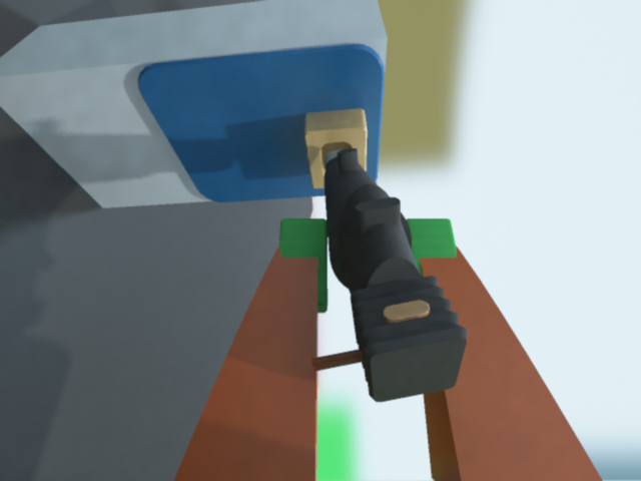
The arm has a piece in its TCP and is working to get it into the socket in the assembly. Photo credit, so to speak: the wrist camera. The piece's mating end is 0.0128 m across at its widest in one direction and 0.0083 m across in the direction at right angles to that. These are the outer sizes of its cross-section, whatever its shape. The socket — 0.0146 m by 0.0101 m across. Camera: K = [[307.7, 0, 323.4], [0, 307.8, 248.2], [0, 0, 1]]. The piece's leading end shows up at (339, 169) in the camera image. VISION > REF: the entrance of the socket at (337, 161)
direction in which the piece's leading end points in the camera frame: [-0.12, -0.63, 0.77]
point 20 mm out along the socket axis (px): (339, 209)
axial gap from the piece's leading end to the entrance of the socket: 5.1 mm
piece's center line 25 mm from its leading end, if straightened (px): (341, 235)
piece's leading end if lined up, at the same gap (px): (337, 172)
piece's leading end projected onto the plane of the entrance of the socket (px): (338, 158)
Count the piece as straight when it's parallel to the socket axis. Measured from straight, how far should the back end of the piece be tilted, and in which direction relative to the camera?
16°, away from the camera
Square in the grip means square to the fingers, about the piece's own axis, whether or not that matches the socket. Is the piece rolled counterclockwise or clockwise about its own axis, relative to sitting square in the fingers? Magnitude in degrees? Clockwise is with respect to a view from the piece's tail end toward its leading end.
9 degrees counterclockwise
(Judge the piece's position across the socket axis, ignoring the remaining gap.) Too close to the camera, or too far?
Too close.
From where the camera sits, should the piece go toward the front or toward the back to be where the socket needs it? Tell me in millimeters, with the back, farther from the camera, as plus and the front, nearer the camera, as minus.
+1.2 mm
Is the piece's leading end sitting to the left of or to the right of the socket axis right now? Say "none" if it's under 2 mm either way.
none
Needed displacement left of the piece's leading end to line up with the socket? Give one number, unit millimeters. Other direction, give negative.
0.5
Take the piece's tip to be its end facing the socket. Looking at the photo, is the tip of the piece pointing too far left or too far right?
It's pointing too far left.
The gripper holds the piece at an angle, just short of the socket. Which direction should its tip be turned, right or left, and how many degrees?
Right, 8 degrees
